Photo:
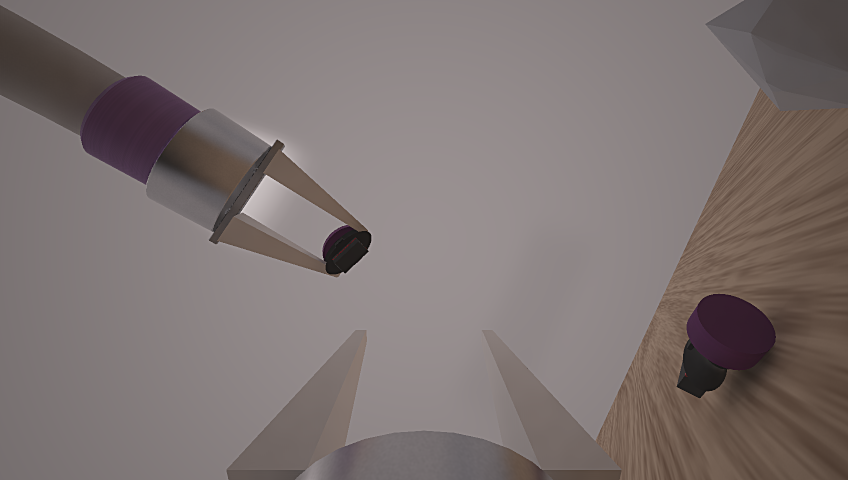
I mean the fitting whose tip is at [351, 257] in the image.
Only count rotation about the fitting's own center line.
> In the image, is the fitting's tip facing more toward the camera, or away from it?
Toward

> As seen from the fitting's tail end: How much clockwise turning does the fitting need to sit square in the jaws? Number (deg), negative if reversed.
14

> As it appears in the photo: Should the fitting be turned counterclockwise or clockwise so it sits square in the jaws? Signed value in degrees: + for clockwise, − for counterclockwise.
-14
